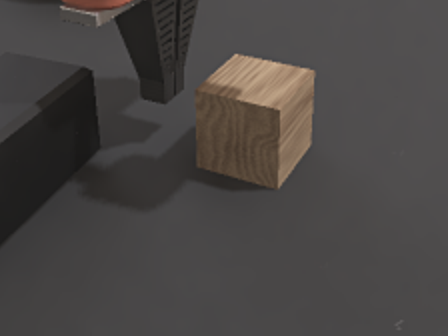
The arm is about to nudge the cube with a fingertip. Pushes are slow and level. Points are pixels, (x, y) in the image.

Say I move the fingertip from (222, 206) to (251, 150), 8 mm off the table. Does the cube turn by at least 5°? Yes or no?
No
